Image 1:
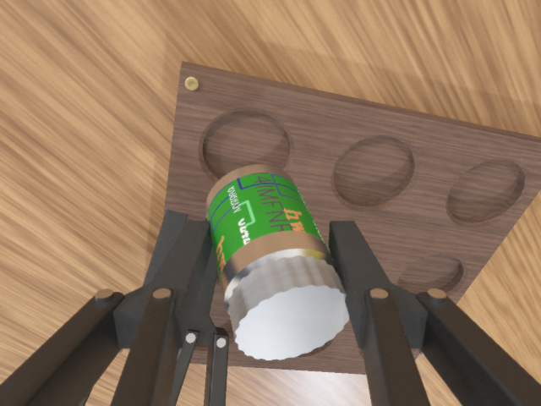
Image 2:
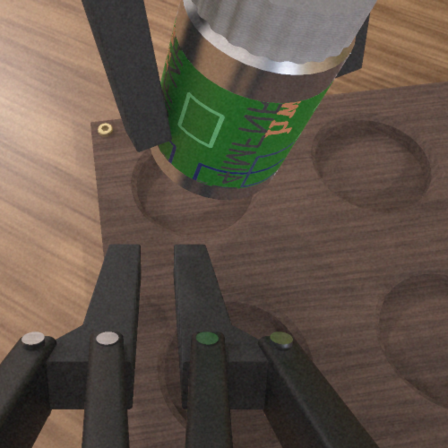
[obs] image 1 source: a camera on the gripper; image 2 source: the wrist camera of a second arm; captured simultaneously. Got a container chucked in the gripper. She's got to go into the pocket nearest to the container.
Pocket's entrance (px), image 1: [246, 153]
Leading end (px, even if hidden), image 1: [251, 201]
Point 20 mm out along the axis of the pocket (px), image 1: [248, 175]
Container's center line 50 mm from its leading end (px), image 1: [282, 291]
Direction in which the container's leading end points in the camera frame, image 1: [-0.25, -0.62, 0.74]
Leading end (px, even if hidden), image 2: [213, 147]
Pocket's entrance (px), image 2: [194, 181]
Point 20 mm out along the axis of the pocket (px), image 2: [198, 146]
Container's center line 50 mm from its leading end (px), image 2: [270, 9]
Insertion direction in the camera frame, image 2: [0.01, 0.52, 0.86]
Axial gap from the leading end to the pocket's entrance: 28.2 mm
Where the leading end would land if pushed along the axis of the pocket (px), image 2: [206, 198]
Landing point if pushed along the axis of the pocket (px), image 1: [249, 168]

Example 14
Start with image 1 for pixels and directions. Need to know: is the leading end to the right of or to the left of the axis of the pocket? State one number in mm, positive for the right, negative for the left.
0.6

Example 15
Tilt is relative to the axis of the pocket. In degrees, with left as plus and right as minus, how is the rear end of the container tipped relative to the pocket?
-9°

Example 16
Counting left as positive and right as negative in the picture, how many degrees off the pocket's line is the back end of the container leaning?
-9°

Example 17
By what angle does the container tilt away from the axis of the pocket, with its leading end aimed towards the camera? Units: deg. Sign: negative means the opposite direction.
4

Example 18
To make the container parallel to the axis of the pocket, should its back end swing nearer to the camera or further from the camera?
Nearer

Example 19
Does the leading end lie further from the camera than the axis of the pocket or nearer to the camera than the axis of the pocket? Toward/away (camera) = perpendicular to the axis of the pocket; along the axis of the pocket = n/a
Further

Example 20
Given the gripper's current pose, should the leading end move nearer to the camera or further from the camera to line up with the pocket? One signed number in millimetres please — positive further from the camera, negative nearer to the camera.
-8.2
